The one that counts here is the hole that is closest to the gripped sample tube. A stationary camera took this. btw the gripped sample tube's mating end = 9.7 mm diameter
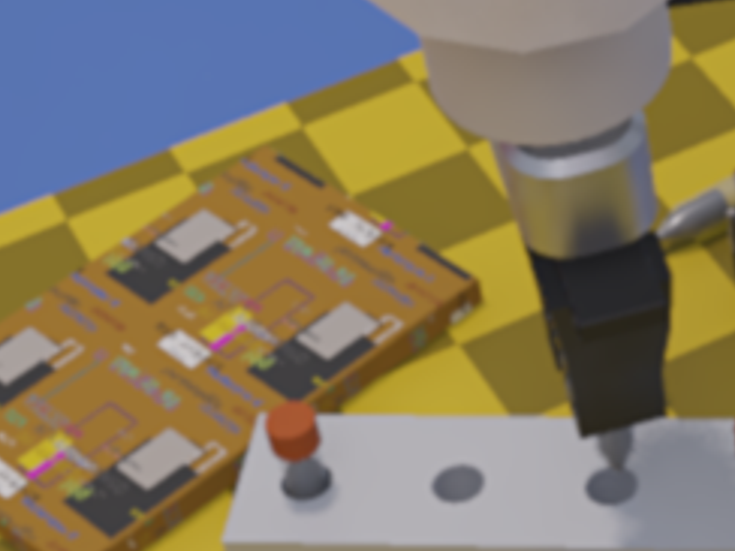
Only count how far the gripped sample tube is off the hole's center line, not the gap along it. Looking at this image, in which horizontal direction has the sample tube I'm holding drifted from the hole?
To the right.
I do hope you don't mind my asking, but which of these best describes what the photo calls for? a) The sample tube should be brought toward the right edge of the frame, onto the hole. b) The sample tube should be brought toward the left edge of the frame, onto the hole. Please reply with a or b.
b
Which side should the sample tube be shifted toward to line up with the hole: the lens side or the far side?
the lens side
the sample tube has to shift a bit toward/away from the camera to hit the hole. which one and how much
toward, 2 mm
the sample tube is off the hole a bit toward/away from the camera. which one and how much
away, 2 mm
